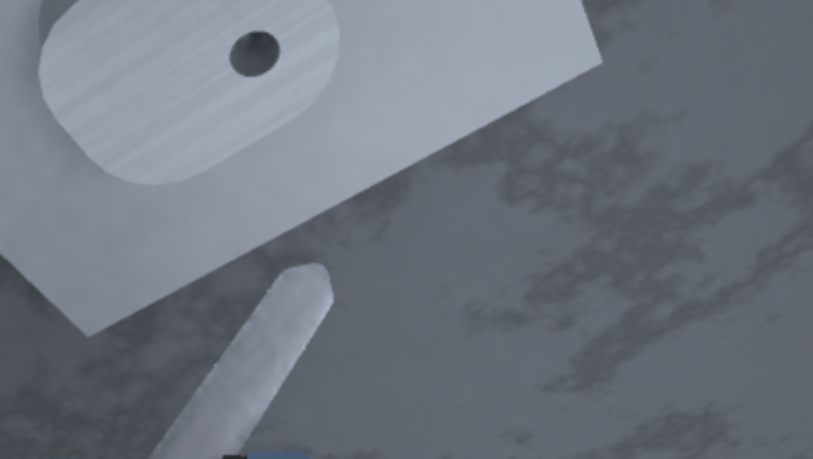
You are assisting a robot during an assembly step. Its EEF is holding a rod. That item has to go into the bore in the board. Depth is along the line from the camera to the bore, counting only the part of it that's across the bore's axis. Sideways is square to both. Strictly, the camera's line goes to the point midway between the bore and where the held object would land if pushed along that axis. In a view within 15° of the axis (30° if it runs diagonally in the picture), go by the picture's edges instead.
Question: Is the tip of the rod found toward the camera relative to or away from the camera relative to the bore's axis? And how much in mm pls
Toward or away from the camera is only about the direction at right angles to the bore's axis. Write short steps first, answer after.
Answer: Tip at (317, 272), bore at (254, 54)
Gap along the axis ≈ 40.4 mm
Pushed straight in, it lands at (250, 67)
Its miss has a component of 10.5 px away from the camera
Scale that way ≈ 6.79 px/mm
Offset = 10.5 / 6.79 = 1.5 mm
So: Away, 1.5 mm
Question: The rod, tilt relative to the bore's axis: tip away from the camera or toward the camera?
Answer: Away
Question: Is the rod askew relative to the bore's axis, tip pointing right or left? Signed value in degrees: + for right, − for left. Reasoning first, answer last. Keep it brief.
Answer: Tip at (317, 272)
20 mm back along its center line: (232, 398)
If it were straight, that would be at (367, 428)
The difference has a component of 118.2 px left
At about 11.9 px/mm, that's 118.2 / 11.9 = 9.9 mm
Its tail end leans asin(9.9 / 20) = 30° that way, so its tip points right
So: 30
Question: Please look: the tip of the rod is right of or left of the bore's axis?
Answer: Left
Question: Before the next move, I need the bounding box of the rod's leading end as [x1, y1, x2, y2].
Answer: [306, 263, 328, 282]
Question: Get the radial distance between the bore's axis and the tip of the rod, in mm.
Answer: 1.8 mm
